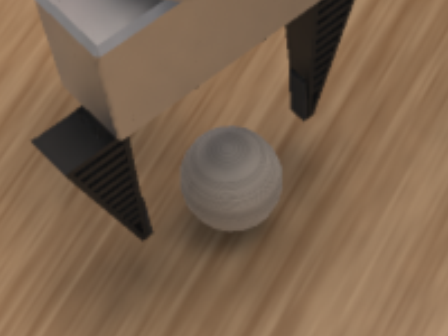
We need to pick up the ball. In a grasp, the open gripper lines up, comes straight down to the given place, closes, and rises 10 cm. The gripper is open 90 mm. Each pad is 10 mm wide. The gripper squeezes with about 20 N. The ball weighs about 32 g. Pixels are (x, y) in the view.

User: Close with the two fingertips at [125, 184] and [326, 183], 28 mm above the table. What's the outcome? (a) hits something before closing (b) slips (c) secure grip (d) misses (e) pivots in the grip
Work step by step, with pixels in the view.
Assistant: Way in: clear.
The fingers overlap it by 18 mm from their tips.
Width at the pads: 44 mm
Once gripped, the pads press on it about 10° from head-on.
Weight: about 32 g
Center of mass: [231, 179], 6 mm horizontally from the middle of where it's gripped
The pads can hold that.
Answer: c
